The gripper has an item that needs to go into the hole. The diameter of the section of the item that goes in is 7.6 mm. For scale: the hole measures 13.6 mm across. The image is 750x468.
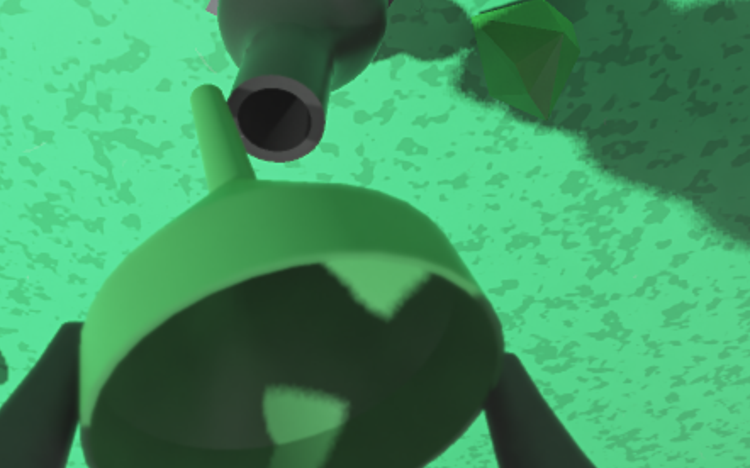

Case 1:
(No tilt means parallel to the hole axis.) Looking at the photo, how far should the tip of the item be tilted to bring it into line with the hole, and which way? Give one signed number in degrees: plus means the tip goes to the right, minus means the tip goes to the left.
19°

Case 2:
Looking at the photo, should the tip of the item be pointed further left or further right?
It should be pointed further right.

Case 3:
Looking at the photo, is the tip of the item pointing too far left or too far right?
It's pointing too far left.

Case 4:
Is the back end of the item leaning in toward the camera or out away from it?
toward

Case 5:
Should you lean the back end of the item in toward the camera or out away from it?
away

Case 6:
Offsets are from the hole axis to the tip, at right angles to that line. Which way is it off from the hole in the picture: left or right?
Left

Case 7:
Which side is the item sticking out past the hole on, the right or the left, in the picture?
left

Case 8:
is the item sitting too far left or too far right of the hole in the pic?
too far left

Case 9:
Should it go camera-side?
No.

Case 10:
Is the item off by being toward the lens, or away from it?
Toward the lens, 1 mm.
